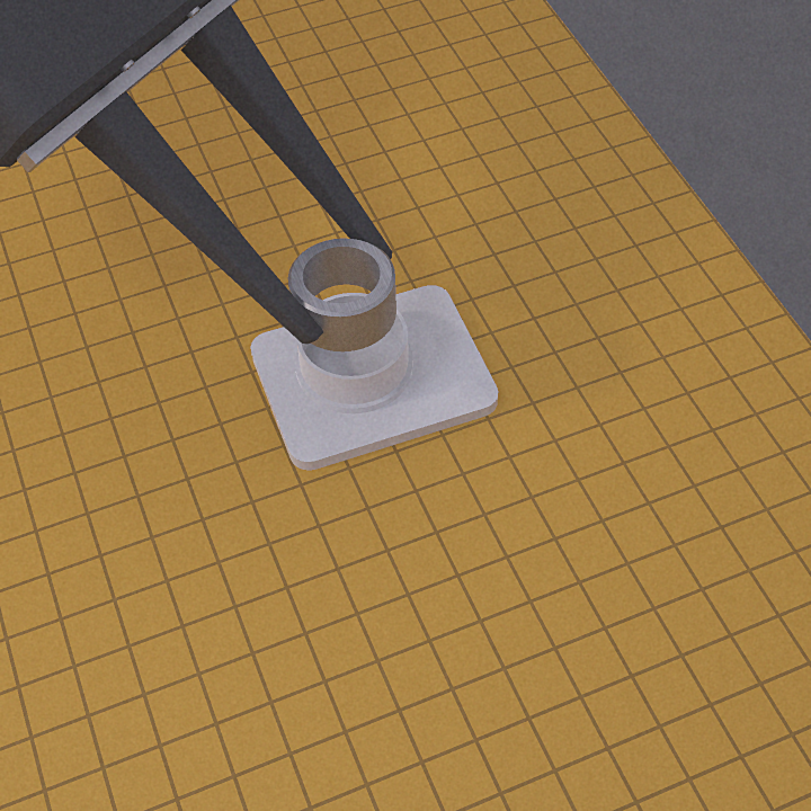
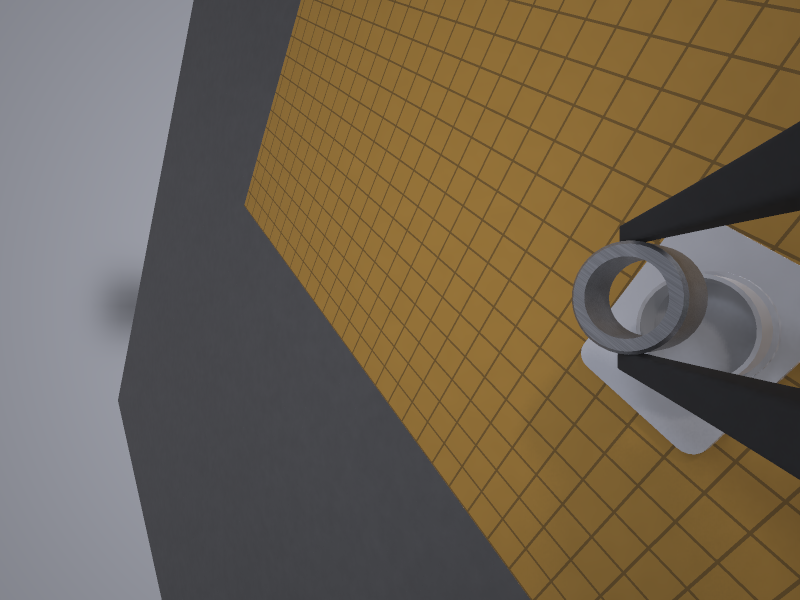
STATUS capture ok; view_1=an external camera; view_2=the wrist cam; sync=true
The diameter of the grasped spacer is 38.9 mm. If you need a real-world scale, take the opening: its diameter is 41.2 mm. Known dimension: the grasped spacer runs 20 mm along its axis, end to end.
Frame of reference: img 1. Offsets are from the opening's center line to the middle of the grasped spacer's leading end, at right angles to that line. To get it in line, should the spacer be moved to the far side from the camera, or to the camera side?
To the far side from the camera, 12.9 mm.
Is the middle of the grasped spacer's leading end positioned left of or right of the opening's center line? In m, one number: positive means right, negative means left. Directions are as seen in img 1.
-0.0022
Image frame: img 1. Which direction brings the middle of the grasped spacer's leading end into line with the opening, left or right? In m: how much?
Right, 0.0022 m
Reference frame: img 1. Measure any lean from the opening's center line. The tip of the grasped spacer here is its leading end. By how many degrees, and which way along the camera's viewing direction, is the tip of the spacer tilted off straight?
2° toward the camera
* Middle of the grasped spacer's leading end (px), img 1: [344, 312]
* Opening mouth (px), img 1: [352, 334]
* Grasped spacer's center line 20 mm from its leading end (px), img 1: [341, 274]
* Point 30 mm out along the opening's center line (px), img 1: [348, 285]
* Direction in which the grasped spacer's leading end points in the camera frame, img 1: [0.02, 0.60, 0.80]
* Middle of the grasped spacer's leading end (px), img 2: [647, 297]
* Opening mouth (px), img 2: [693, 328]
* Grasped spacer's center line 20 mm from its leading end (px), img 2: [624, 297]
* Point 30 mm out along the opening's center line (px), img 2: [664, 330]
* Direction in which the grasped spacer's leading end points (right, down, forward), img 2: [0.74, 0.00, 0.67]
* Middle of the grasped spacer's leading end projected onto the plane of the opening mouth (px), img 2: [676, 299]
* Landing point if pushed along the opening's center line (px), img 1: [348, 360]
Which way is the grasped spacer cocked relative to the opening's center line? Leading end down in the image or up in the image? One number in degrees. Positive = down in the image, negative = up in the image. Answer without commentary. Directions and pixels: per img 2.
-1
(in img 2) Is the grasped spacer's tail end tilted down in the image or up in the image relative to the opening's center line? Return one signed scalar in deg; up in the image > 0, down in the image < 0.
-1
